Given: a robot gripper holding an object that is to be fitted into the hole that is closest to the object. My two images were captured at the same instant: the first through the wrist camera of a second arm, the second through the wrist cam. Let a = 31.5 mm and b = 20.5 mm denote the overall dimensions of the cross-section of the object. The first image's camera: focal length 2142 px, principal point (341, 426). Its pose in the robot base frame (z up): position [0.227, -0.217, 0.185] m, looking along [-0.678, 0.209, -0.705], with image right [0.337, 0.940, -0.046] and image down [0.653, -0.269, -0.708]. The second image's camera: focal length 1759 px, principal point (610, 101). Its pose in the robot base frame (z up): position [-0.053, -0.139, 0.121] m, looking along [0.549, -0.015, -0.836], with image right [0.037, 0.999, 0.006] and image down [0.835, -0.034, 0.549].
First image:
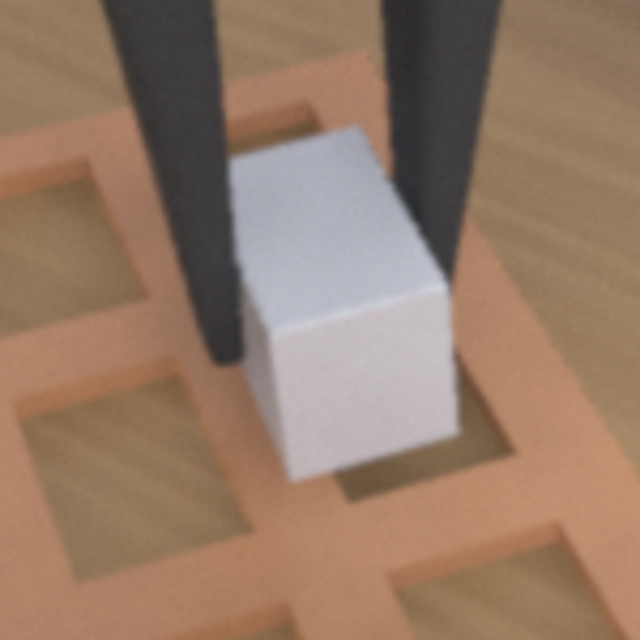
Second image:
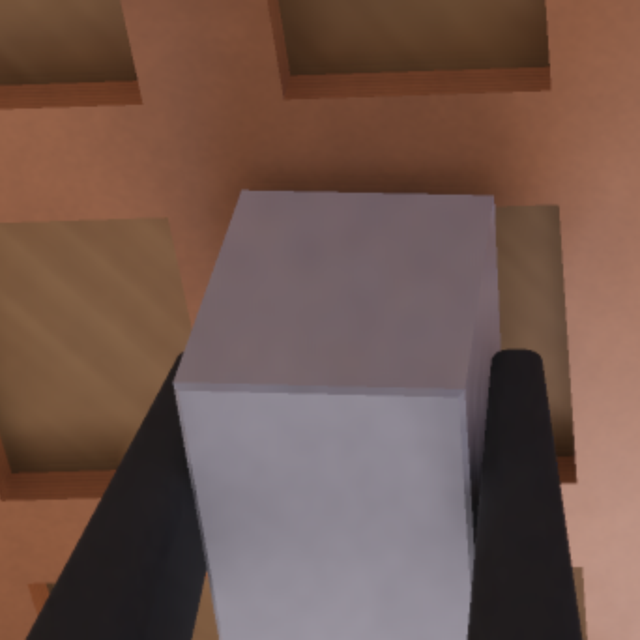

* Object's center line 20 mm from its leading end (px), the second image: (344, 510)

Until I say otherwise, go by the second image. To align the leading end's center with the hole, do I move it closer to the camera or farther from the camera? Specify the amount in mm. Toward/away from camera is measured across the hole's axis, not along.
Farther, 2.5 mm

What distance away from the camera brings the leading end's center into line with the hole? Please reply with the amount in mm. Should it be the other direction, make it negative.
2.5

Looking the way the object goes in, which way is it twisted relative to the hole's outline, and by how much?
Clockwise, 2°
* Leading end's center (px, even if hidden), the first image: (334, 373)
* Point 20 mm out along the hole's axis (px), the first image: (380, 264)
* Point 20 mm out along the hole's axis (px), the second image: (429, 527)

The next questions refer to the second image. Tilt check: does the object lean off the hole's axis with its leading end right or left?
Right

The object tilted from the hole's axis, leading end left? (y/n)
No
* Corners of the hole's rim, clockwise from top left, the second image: (302, 213), (558, 204), (577, 483), (348, 490)
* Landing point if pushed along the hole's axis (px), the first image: (335, 382)
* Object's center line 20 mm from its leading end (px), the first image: (319, 248)
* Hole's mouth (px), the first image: (385, 390)
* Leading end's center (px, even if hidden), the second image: (381, 338)
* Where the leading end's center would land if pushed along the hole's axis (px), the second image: (383, 326)
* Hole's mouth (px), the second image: (447, 355)
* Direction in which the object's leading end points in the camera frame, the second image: [0.03, -0.55, 0.84]
